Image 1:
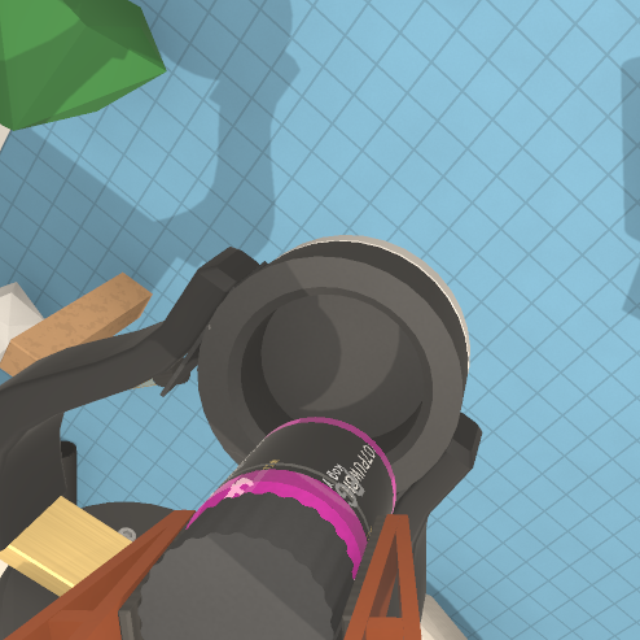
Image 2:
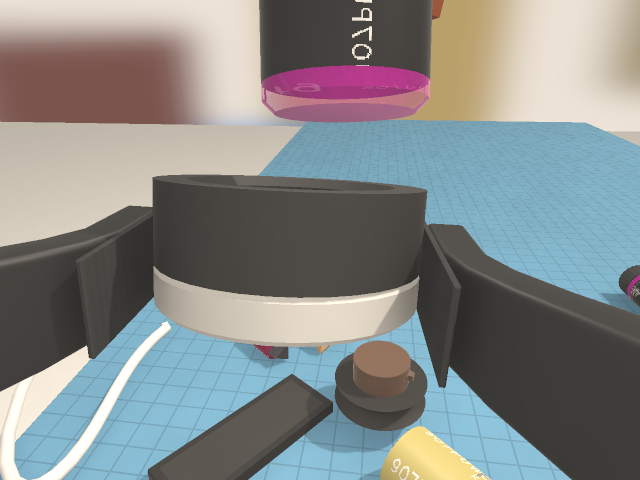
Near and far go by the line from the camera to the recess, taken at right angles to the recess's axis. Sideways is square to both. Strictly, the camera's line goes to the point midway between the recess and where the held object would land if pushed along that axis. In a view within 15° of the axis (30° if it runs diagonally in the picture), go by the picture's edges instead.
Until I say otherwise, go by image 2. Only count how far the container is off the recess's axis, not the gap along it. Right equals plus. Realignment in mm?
-9.0 mm
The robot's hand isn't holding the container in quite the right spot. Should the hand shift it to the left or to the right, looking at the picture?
It should shift it to the left.
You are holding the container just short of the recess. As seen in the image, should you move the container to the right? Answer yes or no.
No
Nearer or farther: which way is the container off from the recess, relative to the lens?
Nearer
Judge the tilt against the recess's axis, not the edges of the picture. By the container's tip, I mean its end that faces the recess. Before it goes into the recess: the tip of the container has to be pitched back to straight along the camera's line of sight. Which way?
Away from the lens
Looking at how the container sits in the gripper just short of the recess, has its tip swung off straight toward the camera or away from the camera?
Its tip has swung 2° toward the camera.
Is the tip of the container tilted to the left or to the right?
The tip is tilted to the right.
